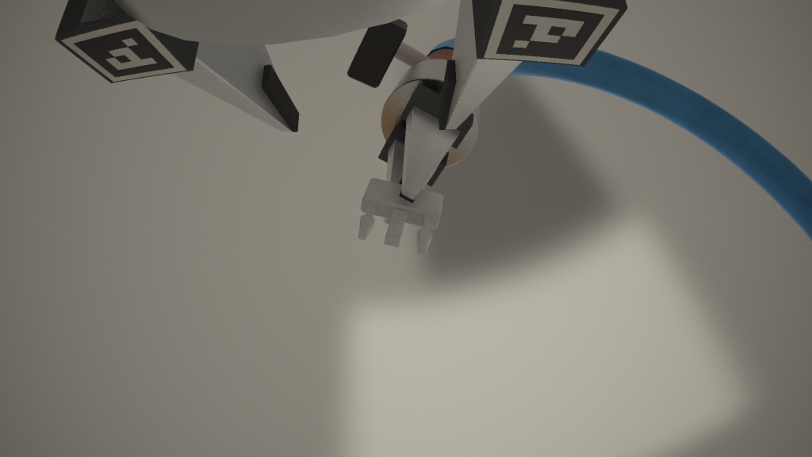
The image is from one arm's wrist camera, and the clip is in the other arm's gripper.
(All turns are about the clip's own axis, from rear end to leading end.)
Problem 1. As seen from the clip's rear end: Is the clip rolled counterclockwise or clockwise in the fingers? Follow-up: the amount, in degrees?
clockwise, 16°
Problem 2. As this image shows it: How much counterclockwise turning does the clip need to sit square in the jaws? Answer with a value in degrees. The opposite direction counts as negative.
-16
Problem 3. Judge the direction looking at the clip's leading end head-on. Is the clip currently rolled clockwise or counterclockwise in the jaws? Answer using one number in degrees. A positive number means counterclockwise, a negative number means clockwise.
16
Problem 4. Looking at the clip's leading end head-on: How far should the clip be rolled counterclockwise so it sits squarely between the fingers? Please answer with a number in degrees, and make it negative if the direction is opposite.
-16
